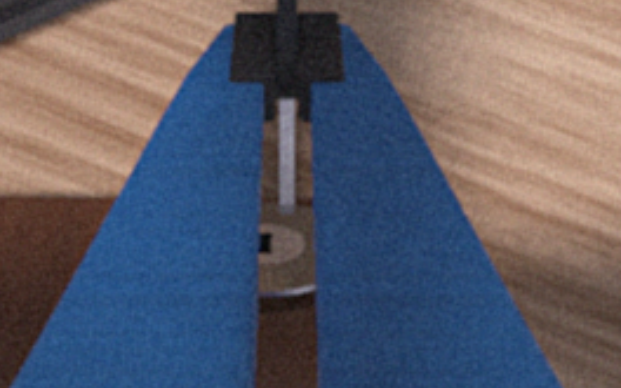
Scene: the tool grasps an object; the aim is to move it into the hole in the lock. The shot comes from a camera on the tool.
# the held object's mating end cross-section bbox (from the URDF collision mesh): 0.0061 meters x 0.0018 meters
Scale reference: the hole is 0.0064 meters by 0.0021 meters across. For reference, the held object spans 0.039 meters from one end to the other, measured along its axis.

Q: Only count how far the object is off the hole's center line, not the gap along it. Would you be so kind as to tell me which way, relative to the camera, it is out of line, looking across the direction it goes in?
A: Toward the camera
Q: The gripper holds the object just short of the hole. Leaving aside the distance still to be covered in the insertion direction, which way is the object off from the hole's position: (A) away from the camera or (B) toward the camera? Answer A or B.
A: B
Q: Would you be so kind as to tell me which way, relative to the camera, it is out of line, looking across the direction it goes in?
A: Toward the camera
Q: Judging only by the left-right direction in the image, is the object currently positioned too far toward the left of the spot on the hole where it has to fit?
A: No
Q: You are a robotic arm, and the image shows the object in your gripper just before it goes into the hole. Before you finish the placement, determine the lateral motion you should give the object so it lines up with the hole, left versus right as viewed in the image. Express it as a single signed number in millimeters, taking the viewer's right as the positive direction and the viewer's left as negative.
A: -3.2 mm
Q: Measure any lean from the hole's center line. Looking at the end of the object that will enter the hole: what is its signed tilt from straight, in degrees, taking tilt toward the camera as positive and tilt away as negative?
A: -7°
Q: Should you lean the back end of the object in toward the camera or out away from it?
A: away
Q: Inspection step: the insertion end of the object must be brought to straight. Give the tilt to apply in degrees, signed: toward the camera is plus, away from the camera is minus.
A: 7°
